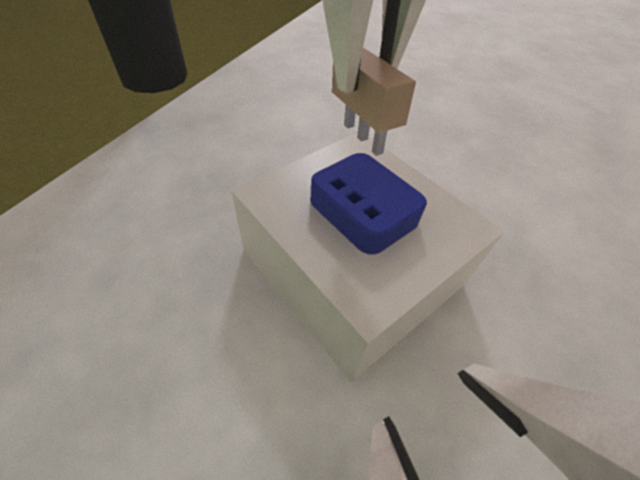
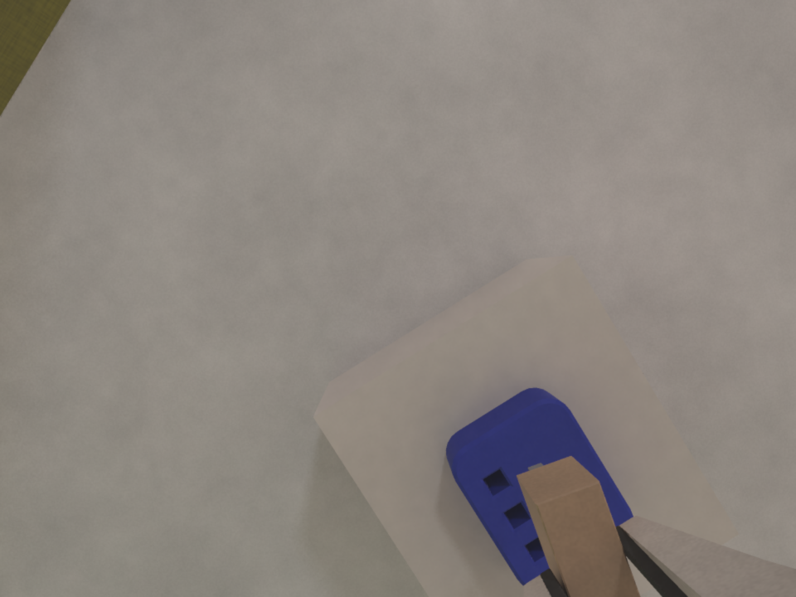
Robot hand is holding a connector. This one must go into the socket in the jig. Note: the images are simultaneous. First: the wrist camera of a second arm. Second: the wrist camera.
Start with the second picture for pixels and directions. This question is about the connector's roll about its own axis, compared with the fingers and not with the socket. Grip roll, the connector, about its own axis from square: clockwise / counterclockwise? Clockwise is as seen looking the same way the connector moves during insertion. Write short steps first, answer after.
Across its leading end, its midline runs from (546, 519) to (559, 514)
Square in the fingers, that would run from (546, 521) to (559, 513)
So it's rolled about 12° clockwise
Answer: Clockwise

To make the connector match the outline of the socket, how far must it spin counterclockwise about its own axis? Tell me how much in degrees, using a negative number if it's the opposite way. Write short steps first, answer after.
Across its leading end, its midline runs from (546, 519) to (559, 514)
Matched to the socket, that would run from (546, 521) to (559, 513)
So it's rolled about 12° clockwise
Answer: 12

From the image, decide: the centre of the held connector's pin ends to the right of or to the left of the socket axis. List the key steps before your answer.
Leading end at (552, 517), socket at (517, 516)
Gap along the axis ≈ 25.0 mm
Pushed straight in, it lands at (526, 478)
Its miss has a component of 7.8 px right
Scale that way ≈ 3.35 px/mm
Offset = 7.8 / 3.35 = 2.3 mm
Answer: Right

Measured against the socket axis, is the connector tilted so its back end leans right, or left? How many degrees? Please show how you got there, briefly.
Leading end at (552, 517)
30 mm back along its center line: (597, 579)
If it were straight, that would be at (602, 587)
The difference has a component of 4.8 px left
At about 5.09 px/mm, that's 4.8 / 5.09 = 0.9 mm
Its back end leans asin(0.9 / 30) = 2° that way, so its leading end points right
Answer: 2° left

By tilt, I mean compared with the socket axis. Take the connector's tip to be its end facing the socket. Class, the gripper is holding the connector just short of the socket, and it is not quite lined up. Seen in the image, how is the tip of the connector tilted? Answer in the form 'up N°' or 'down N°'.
down 3°

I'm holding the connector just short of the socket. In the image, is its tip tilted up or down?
Down

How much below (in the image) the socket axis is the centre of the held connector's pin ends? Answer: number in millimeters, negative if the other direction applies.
-11.4

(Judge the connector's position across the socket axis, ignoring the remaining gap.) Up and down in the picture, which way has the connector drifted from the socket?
Up
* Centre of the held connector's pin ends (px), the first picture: (362, 138)
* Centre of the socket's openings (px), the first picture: (354, 197)
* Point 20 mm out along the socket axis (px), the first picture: (360, 164)
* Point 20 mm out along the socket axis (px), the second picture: (537, 551)
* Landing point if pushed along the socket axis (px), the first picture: (354, 181)
